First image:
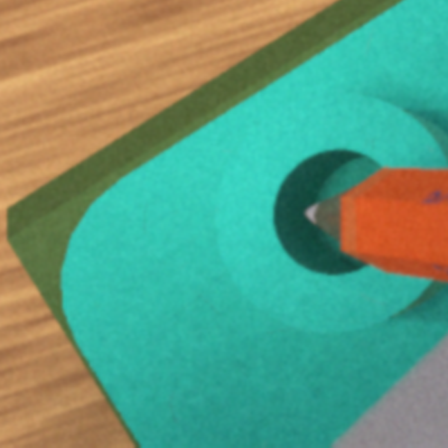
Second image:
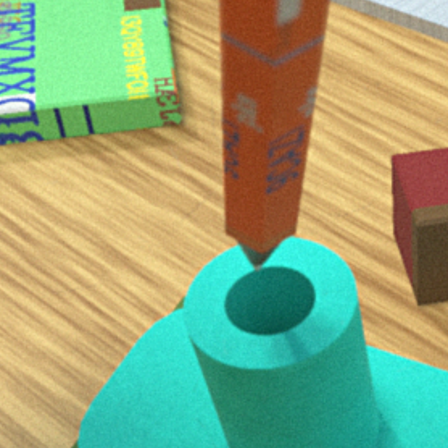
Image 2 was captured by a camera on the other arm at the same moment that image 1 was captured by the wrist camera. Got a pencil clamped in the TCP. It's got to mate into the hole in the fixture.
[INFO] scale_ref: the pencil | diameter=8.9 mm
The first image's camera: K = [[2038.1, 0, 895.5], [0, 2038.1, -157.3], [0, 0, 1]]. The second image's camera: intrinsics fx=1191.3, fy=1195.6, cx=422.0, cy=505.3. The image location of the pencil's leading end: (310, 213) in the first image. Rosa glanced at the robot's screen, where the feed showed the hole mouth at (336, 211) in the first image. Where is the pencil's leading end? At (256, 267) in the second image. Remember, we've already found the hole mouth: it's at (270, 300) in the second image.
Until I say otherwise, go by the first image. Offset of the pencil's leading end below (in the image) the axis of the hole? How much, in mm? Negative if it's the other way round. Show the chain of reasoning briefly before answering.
Leading end at (310, 213), hole at (336, 211)
Gap along the axis ≈ 4.5 mm
Pushed straight in, it lands at (318, 213)
Its miss has a component of 1.1 px down in the image
Scale that way ≈ 10.7 px/mm
Offset = 1.1 / 10.7 = 0.1 mm
Final answer: 0.1
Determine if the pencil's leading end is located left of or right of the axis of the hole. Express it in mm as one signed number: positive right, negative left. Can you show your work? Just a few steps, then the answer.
Leading end at (310, 213), hole at (336, 211)
Gap along the axis ≈ 4.5 mm
Pushed straight in, it lands at (318, 213)
Its miss has a component of 18.5 px left
Scale that way ≈ 10.79 px/mm
Offset = 18.5 / 10.79 = 1.7 mm
Final answer: -1.7
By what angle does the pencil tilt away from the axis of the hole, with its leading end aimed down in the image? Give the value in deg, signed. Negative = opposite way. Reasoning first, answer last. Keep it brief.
Leading end at (310, 213)
30 mm back along its center line: (439, 224)
If it were straight, that would be at (250, 213)
The difference has a component of 11.5 px down in the image
At about 12.77 px/mm, that's 11.5 / 12.77 = 0.9 mm
Its rear end leans asin(0.9 / 30) = 2° that way, so its leading end points up in the image
Final answer: -2
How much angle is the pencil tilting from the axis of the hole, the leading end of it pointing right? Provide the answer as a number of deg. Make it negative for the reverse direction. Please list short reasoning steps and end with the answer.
Leading end at (310, 213)
30 mm back along its center line: (439, 224)
If it were straight, that would be at (250, 213)
The difference has a component of 183.8 px right
At about 12.85 px/mm, that's 183.8 / 12.85 = 14.3 mm
Its rear end leans asin(14.3 / 30) = 28° that way, so its leading end points left
Final answer: -28
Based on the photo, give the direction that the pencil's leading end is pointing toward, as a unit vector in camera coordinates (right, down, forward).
[-0.58, 0.11, 0.81]
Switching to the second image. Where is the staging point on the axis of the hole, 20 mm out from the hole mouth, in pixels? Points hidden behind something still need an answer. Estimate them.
(238, 179)
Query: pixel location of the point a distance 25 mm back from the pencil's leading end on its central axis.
(261, 191)
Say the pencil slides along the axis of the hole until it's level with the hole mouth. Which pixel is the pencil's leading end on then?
(263, 292)
